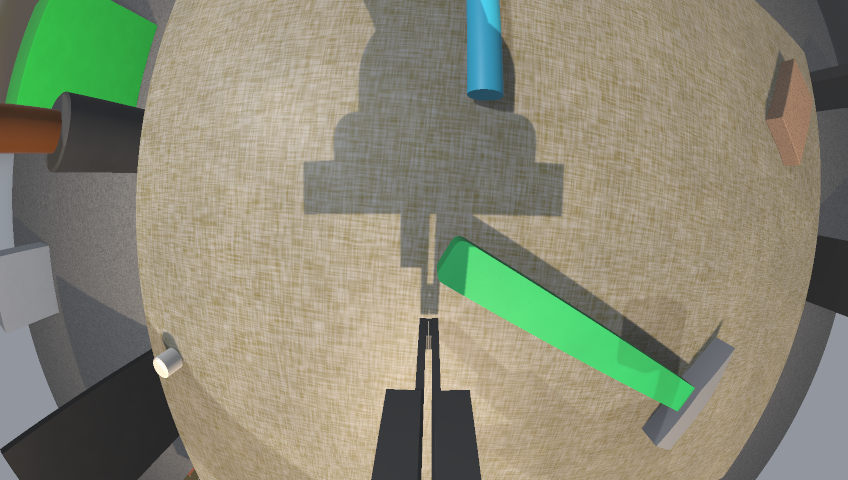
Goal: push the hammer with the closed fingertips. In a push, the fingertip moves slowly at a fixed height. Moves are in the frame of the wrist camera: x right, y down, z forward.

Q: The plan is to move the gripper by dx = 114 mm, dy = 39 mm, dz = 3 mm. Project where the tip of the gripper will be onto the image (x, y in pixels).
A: (601, 370)

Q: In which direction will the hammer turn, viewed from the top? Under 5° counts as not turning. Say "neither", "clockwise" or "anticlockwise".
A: neither
